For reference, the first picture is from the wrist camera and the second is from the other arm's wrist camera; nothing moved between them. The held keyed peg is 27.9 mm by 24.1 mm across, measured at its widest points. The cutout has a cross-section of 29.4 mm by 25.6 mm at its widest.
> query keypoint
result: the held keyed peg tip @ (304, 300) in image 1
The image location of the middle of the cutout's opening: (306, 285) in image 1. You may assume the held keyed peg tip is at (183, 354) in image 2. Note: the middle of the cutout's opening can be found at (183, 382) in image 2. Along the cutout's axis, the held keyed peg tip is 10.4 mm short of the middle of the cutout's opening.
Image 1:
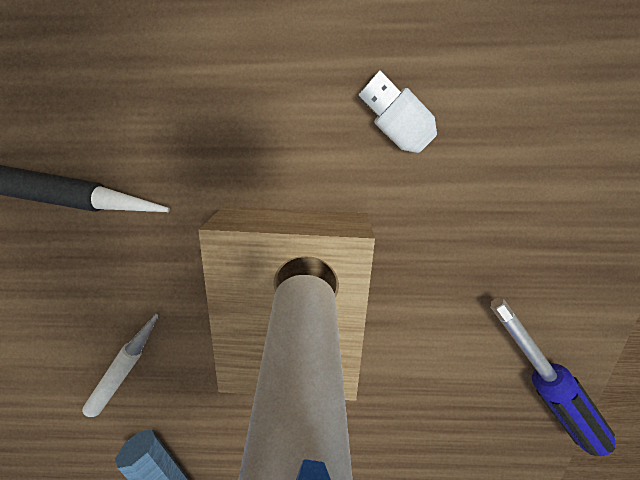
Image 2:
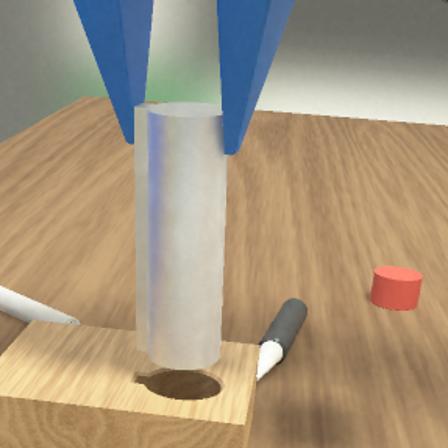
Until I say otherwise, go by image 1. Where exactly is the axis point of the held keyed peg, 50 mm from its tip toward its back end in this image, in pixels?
(298, 422)
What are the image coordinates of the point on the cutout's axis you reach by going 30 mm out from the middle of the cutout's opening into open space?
(298, 332)
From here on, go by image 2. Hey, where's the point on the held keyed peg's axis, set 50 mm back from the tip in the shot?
(186, 205)
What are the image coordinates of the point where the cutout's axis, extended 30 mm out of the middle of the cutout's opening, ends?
(189, 298)
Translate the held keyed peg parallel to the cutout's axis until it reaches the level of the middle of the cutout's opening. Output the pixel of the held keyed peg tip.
(181, 383)
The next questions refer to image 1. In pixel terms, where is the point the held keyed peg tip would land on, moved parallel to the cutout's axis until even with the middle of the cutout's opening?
(306, 286)
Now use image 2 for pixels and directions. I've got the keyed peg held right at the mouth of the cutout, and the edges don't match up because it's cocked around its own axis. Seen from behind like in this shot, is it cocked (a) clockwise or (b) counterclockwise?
a
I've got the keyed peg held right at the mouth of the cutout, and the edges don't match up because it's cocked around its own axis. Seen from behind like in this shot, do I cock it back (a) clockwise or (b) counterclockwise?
b
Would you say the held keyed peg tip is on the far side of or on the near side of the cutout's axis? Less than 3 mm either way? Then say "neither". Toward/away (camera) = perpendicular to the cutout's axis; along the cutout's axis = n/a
neither
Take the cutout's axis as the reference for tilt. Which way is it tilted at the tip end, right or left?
right
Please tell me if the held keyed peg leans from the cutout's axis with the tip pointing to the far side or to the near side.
far side
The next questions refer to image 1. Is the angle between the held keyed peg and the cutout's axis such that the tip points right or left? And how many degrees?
left, 3 deg
